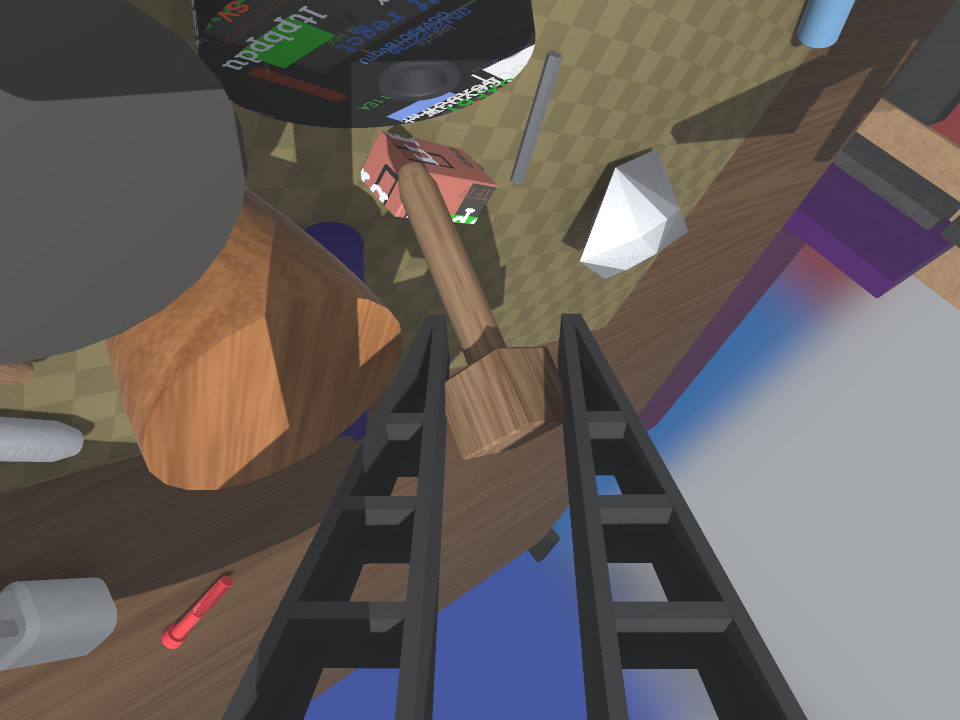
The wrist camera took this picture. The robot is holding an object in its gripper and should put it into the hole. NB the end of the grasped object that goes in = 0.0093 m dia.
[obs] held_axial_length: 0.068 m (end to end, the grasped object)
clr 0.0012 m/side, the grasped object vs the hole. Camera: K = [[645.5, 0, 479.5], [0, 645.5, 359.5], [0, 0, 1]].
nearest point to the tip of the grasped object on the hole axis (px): (427, 144)
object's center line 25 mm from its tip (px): (448, 261)
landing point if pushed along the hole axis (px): (403, 116)

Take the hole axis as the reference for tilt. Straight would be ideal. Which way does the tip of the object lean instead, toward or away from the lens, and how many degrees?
Away from the lens, 16°
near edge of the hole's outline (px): (418, 71)
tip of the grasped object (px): (410, 171)
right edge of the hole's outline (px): (447, 80)
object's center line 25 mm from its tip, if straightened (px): (424, 276)
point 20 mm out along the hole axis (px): (432, 177)
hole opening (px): (419, 83)

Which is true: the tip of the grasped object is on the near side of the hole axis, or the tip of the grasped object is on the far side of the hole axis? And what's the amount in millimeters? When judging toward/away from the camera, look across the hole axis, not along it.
16.4 mm to the far side

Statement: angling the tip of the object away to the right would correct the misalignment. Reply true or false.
true
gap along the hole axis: 13.0 mm
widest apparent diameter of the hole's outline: 55 px
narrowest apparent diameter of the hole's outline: 24 px
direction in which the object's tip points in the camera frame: [-0.37, -0.89, 0.26]
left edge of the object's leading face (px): (397, 175)
